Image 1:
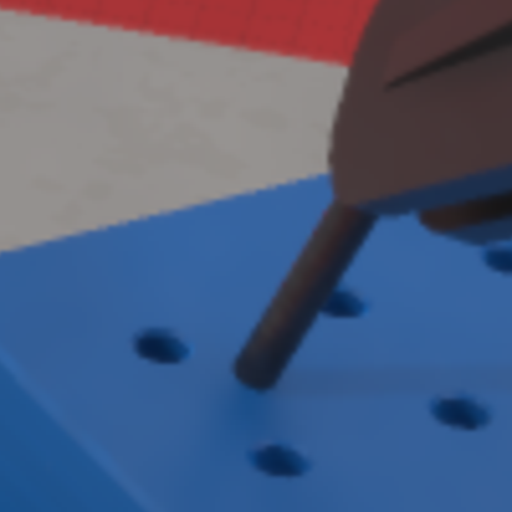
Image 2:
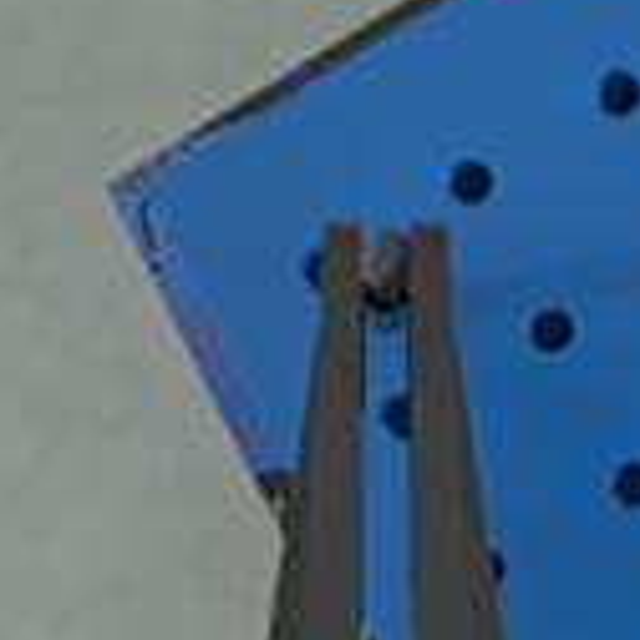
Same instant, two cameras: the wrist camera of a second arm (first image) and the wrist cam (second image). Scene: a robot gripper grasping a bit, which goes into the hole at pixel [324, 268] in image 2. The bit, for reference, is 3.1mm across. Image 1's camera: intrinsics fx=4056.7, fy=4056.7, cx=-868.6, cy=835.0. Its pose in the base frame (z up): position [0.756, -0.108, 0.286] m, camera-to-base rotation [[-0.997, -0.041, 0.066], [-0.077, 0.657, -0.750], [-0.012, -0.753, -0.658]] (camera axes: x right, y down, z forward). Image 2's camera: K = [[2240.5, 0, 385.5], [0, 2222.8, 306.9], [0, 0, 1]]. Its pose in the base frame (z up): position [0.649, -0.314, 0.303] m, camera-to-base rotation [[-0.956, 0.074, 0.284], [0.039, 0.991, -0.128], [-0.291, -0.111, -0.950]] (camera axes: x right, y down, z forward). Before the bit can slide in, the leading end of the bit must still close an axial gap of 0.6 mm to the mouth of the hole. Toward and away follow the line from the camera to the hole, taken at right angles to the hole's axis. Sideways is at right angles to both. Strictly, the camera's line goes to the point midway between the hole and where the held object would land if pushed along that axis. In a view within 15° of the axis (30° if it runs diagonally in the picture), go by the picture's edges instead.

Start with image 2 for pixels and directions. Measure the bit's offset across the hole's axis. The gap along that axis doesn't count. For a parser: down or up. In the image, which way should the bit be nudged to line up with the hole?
up

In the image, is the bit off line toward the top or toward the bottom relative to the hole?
Toward the bottom

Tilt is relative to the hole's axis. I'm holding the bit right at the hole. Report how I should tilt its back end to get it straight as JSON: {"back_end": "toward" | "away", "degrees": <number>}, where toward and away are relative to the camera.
{"back_end": "away", "degrees": 17}

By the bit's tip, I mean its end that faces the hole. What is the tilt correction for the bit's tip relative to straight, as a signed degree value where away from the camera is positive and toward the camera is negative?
-17°

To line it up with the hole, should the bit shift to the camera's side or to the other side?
the other side

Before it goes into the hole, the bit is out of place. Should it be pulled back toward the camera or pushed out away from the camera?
Pushed out
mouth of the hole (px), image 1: [162, 345]
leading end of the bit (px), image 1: [251, 378]
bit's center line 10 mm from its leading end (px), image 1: [322, 262]
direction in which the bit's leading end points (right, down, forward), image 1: [-0.27, 0.67, 0.69]
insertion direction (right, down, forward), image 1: [0.01, 0.75, 0.66]
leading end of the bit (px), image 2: [386, 316]
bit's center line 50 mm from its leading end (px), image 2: [386, 256]
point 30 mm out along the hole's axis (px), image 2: [187, 214]
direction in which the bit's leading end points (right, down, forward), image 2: [0.00, 0.07, 1.00]
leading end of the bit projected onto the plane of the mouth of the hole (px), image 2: [388, 316]
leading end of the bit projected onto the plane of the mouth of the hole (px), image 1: [250, 385]
